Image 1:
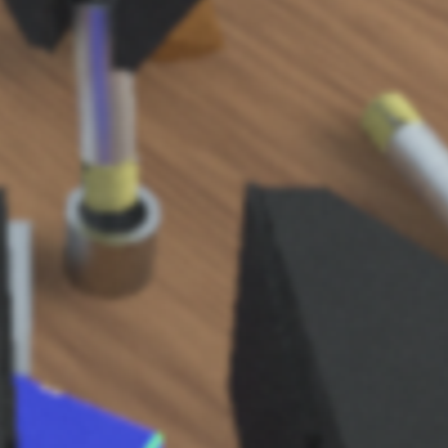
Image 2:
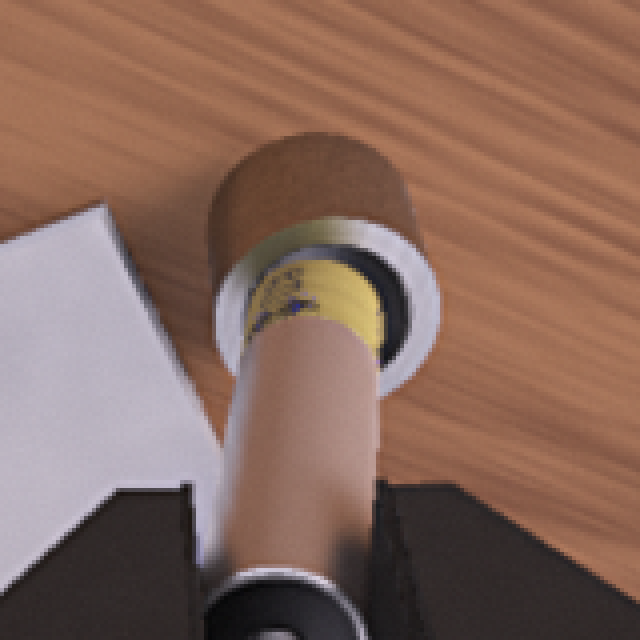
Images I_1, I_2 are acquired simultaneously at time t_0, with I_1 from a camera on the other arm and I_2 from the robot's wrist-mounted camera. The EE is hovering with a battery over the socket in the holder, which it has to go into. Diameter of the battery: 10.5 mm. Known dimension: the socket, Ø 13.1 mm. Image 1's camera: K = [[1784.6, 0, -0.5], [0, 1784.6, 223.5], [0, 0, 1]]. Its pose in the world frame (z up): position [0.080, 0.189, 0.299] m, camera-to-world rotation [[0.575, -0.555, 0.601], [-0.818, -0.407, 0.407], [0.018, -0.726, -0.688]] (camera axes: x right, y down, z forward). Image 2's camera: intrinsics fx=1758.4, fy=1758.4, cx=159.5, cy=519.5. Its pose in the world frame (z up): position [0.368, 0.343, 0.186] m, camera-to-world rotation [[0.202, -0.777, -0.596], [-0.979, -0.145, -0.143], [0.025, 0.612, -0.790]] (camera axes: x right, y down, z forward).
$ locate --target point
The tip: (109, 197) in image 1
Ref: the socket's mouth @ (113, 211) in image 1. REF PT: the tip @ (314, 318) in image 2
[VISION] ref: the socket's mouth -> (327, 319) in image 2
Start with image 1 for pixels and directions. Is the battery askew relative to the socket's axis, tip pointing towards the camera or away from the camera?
Towards

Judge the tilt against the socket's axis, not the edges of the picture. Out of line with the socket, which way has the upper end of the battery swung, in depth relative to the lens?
Away from the lens

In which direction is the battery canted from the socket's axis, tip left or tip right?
Right

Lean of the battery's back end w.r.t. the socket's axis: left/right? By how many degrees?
6° left

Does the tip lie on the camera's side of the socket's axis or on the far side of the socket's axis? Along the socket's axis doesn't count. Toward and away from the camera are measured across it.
Far side

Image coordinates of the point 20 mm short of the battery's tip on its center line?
(105, 107)

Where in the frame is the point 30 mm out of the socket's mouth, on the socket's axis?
(123, 89)

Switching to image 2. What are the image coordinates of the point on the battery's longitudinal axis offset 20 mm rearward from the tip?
(300, 443)

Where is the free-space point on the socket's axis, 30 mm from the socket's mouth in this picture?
(372, 554)

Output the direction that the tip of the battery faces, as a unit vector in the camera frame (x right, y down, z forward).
[0.12, -0.53, 0.84]

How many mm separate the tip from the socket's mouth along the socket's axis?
2.0 mm

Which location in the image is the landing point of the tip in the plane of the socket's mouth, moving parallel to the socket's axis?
(312, 305)

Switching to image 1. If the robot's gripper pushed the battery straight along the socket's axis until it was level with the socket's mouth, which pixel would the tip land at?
(109, 204)

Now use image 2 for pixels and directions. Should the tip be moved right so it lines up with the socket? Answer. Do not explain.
Yes
